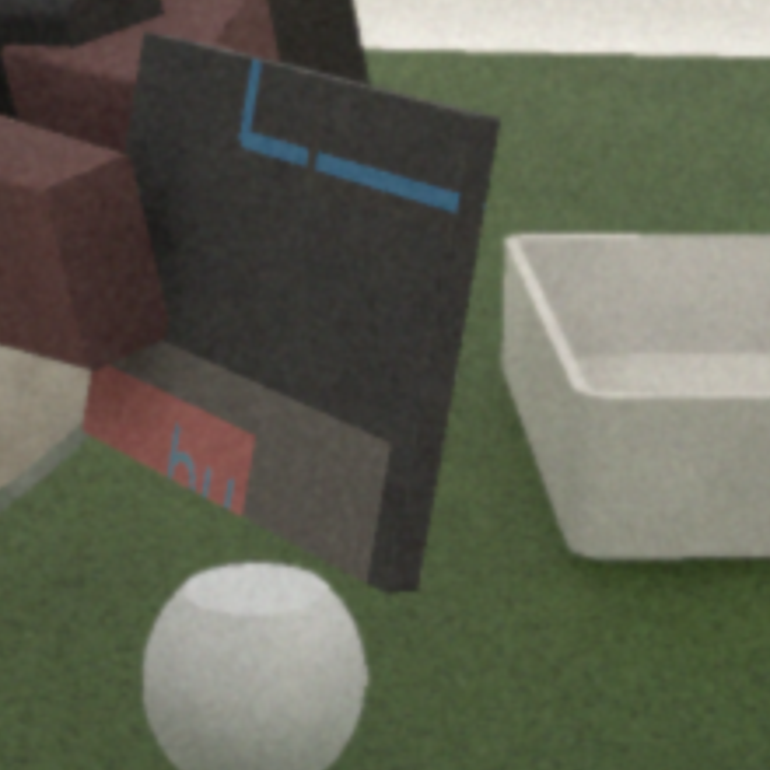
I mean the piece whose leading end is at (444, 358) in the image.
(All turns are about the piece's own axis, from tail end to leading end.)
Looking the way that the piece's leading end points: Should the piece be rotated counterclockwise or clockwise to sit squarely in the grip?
Clockwise
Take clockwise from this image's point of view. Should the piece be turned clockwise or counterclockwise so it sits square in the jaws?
Counterclockwise
